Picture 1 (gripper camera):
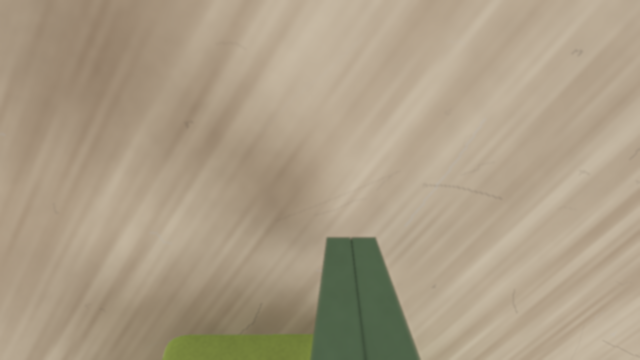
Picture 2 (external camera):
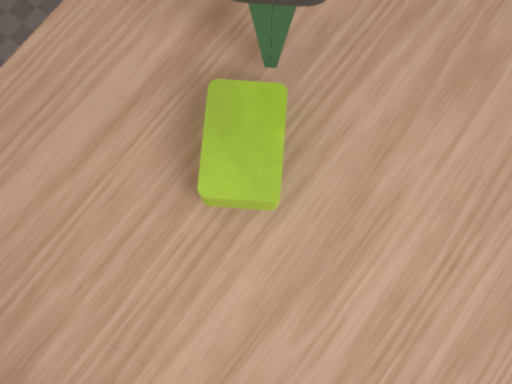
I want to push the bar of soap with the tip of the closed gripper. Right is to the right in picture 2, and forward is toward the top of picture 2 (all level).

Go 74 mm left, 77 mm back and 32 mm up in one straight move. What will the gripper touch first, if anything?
The bar of soap
